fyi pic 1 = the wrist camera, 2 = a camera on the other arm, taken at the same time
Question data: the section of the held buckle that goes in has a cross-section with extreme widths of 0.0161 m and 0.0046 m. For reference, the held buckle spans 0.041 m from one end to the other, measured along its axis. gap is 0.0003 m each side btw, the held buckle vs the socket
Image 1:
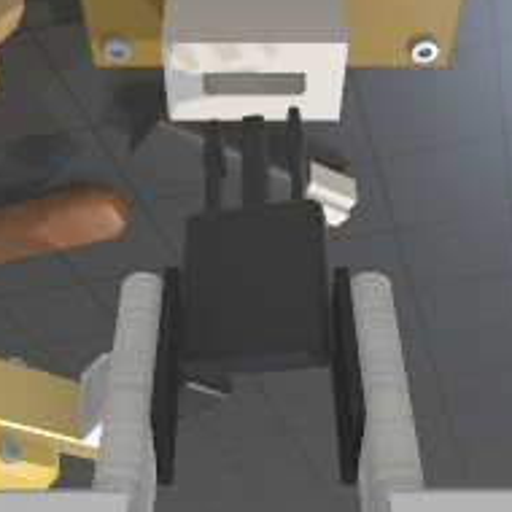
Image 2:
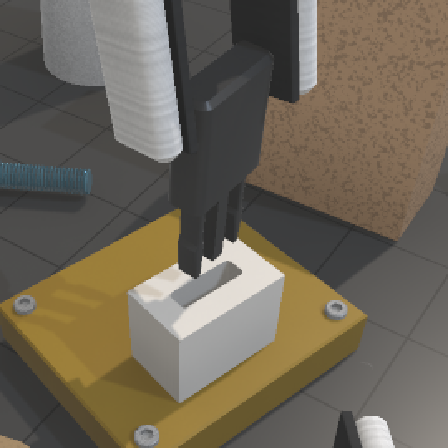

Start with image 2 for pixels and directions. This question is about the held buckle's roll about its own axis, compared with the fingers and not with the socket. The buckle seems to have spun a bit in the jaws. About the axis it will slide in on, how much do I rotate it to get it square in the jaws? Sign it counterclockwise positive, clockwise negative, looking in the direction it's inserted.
-13.5°
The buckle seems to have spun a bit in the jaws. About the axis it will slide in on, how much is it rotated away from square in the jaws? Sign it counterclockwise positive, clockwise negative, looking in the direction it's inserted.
13.5°
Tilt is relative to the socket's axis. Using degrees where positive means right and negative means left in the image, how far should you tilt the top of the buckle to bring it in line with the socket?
-1.8°
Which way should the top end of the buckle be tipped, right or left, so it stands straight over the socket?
It should be tipped left.
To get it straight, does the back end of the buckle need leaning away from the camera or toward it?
Away from the camera
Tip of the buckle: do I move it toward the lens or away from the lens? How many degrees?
Toward the lens, 2.2°
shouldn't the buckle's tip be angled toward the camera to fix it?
yes
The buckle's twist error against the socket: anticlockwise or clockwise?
The twist error is anticlockwise.
